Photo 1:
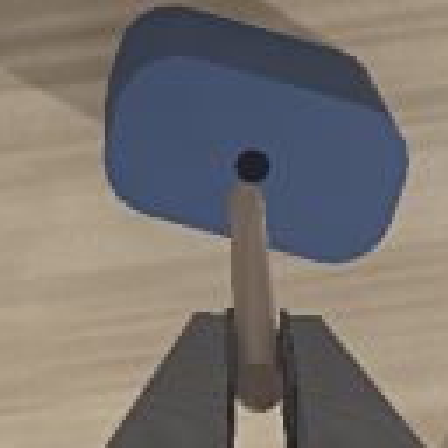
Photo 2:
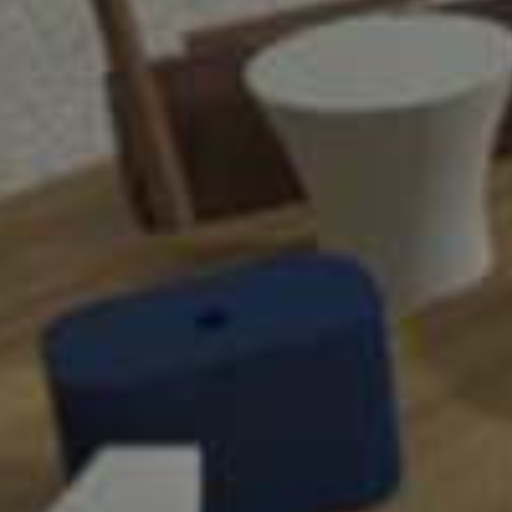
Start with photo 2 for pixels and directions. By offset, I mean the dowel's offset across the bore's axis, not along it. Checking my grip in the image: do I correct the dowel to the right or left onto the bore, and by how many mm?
Right, 2.5 mm

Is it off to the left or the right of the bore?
left

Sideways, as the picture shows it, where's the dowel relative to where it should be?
Too far left

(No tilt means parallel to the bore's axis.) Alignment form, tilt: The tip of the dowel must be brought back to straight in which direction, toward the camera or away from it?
The tip must be brought back 5° away from the camera.

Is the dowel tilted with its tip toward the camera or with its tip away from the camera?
It's tilted 5° with its tip toward the camera.

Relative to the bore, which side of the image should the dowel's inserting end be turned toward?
Left
